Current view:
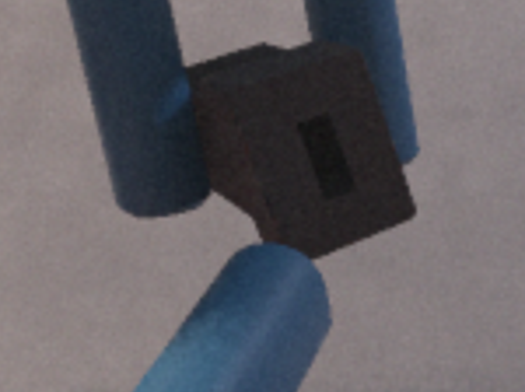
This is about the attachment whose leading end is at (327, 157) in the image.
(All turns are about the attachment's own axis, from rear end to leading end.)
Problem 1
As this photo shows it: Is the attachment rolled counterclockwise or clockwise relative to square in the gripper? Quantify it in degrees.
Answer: 10 degrees counterclockwise

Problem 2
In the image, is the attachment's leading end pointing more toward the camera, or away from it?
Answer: Toward

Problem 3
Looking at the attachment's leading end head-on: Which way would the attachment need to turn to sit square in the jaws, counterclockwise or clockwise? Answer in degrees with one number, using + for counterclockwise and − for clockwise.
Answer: -10

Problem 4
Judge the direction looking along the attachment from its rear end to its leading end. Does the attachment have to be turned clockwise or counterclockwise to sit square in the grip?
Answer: Counterclockwise

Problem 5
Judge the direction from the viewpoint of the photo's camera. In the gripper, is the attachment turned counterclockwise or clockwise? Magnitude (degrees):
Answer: 10 degrees counterclockwise
